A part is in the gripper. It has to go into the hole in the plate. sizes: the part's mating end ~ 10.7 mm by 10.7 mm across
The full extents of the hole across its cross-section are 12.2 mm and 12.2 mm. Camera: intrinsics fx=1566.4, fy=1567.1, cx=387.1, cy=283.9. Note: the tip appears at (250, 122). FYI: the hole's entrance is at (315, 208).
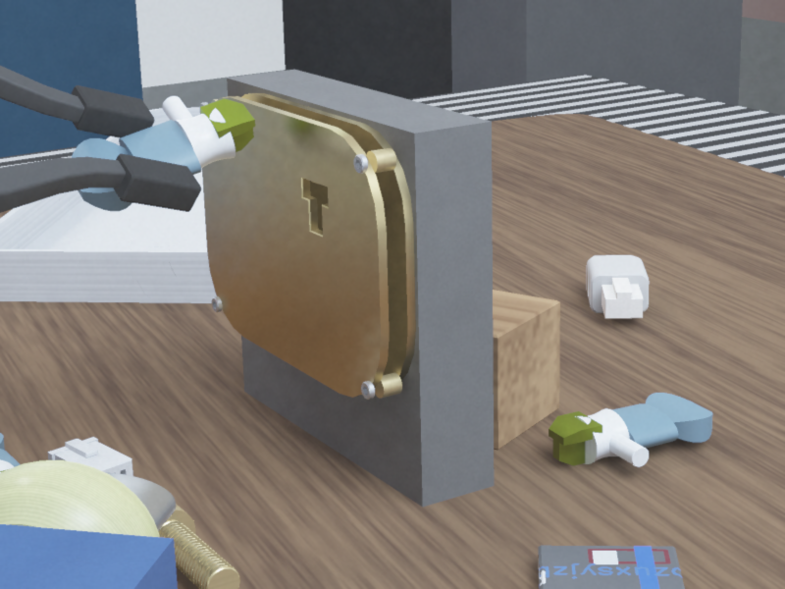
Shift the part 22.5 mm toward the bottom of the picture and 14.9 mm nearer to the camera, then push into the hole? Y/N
No. Tilt the part's back end 11° toward the top of the picture and 11° nearer to the camera, pivoting on its tip. Roll it 24° anticlockwise, as seen from its back end. Then make that move, and slide it straight in.
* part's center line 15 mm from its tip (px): (193, 143)
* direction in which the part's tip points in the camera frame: [0.88, -0.35, 0.31]
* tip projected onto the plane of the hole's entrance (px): (271, 119)
